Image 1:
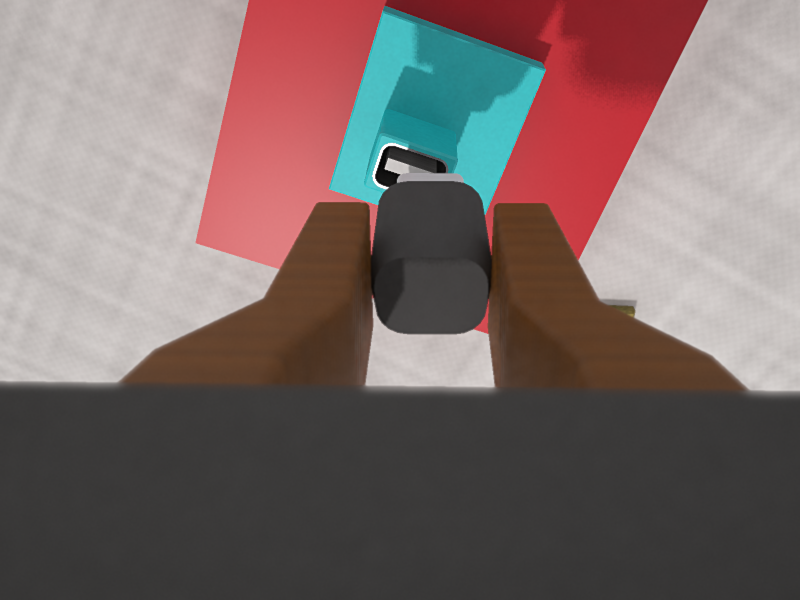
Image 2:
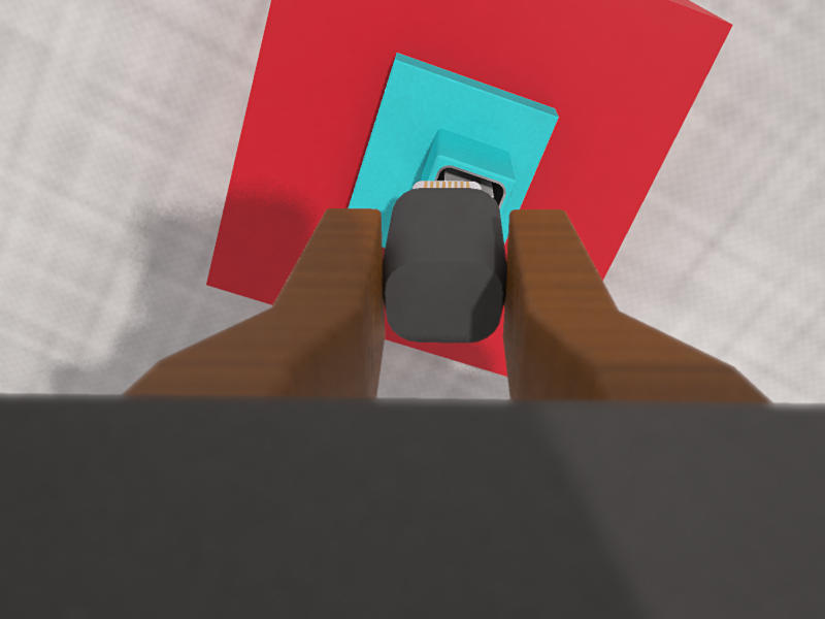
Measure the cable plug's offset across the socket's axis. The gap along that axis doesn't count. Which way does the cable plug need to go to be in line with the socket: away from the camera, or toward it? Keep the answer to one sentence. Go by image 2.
It needs to go away from the camera.
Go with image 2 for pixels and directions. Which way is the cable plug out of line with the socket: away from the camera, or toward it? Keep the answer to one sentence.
It is out of line toward the camera.
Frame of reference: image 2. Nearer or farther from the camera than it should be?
nearer
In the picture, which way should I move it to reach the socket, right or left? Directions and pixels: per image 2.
right
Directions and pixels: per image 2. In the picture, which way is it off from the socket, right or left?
left
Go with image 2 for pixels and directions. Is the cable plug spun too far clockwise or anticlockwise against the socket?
anticlockwise
